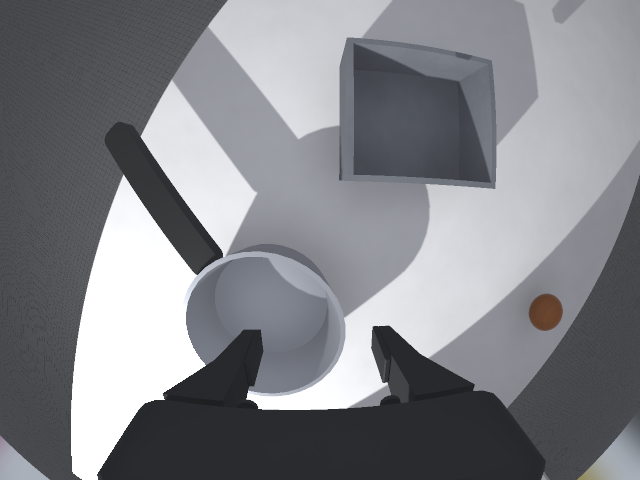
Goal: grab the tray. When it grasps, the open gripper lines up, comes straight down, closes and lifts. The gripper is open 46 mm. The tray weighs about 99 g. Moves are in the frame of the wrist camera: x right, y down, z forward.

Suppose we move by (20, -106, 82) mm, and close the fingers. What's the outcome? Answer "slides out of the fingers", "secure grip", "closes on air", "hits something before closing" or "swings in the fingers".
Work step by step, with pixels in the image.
Open fingertips: (313, 148) and (378, 148)
Their height above the table: 27 mm
Way in: clear.
The fingers overlap it by 27 mm from their tips.
Width at the pads: 3 mm
Once gripped, the pads press on it head-on.
Weight: about 99 g
Center of mass: (412, 120), 57 mm horizontally from the middle of where it's gripped
The pads can hold that.
Answer: secure grip

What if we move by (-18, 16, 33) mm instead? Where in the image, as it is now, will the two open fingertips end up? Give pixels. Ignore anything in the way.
(241, 346) and (326, 346)

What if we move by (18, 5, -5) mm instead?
(305, 356) and (415, 349)

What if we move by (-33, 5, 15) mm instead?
(204, 336) and (296, 338)

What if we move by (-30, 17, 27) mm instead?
(219, 350) and (304, 351)

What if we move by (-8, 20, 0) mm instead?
(246, 380) and (351, 379)

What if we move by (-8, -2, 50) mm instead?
(264, 308) and (343, 306)

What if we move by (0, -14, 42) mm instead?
(275, 290) and (359, 288)

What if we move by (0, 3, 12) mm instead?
(267, 337) and (367, 334)
